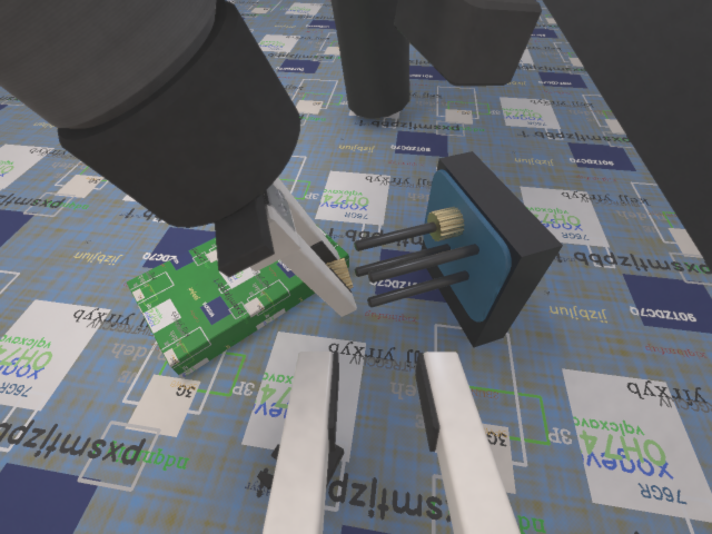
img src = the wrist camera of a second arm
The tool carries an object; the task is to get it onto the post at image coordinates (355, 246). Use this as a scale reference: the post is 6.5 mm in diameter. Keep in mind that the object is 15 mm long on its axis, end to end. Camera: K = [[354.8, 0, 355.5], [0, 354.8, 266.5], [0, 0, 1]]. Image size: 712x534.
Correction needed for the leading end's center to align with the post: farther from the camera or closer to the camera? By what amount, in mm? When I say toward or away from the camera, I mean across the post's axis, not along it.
Unclear from this view: probably between 13.0 mm closer and 1.0 mm farther. A closer look or another angle would help.
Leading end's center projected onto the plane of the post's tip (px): (360,269)
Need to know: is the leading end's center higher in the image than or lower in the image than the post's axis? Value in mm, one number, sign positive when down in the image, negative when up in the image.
+14.0
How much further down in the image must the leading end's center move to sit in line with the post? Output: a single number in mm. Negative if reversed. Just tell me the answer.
-14.0
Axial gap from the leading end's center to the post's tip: 7.3 mm
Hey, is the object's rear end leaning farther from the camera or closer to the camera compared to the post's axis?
Farther
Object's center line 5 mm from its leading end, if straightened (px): (340,274)
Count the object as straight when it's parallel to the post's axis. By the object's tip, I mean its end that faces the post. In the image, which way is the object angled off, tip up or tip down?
Tip up
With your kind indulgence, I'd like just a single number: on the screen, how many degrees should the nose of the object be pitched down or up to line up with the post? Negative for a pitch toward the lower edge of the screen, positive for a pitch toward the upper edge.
-3°
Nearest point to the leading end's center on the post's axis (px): (343,249)
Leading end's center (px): (348,272)
